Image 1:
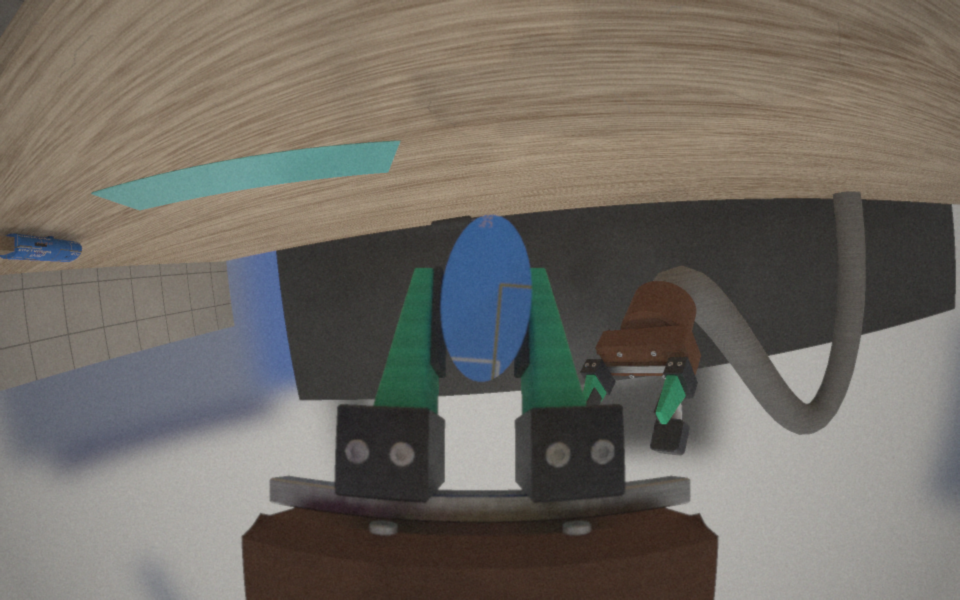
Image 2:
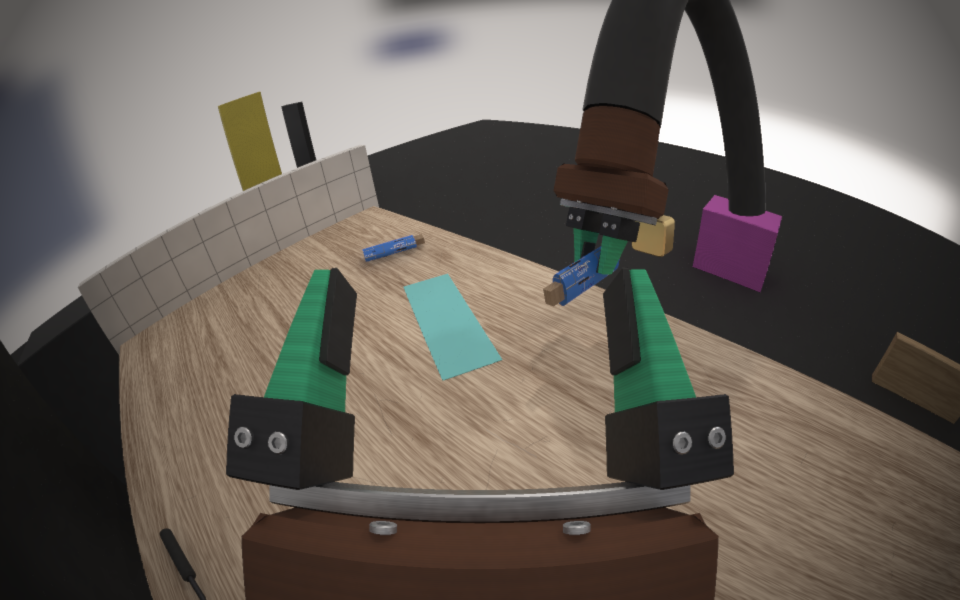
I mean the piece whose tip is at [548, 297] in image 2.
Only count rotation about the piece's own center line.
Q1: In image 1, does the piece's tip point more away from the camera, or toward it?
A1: away

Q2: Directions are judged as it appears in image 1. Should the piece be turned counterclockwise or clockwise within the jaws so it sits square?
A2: counterclockwise
